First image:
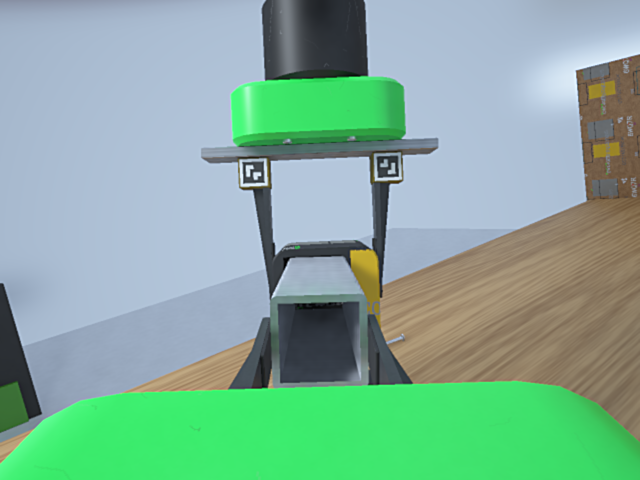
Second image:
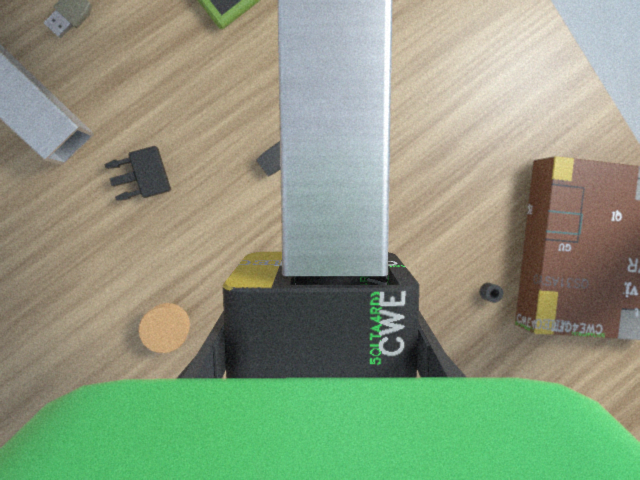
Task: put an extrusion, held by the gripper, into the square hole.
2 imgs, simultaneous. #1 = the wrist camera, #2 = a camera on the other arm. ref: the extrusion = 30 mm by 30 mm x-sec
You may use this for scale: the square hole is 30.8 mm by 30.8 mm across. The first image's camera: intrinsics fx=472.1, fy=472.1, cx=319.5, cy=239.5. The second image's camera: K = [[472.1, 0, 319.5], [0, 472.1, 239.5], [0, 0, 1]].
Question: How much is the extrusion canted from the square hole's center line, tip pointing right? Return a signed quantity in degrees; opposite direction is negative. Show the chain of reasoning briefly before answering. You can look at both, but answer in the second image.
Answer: Tip at (334, 265)
50 mm back along its center line: (334, 98)
If it were straight, that would be at (334, 98)
The difference has a component of 0.2 px left
At about 3.41 px/mm, that's 0.2 / 3.41 = 0.1 mm
Its rear end leans asin(0.1 / 50) = 0° that way
Final answer: 0

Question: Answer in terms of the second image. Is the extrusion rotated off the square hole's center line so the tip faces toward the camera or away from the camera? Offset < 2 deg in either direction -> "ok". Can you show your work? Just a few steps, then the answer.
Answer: If it were straight, the extrusion would be seen about 77° from end-on
It's seen about 78° from end-on
Its rear end leans 78 - 77 = 1° away from the camera, so its tip points toward the camera
Final answer: ok
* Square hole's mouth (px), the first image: (313, 284)
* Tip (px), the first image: (318, 285)
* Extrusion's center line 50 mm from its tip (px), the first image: (318, 306)
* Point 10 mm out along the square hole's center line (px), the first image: (313, 288)
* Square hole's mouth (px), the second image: (342, 272)
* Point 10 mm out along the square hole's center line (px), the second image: (342, 240)
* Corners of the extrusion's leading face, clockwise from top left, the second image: (289, 256), (377, 256), (388, 276), (281, 276)
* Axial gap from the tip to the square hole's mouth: 2.2 mm
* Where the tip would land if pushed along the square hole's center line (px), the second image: (334, 272)
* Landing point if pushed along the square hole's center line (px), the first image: (318, 284)

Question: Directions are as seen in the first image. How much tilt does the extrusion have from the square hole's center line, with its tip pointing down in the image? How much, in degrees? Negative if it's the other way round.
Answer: -1

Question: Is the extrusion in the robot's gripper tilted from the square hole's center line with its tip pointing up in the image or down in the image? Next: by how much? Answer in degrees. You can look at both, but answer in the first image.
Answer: Up, 1 deg
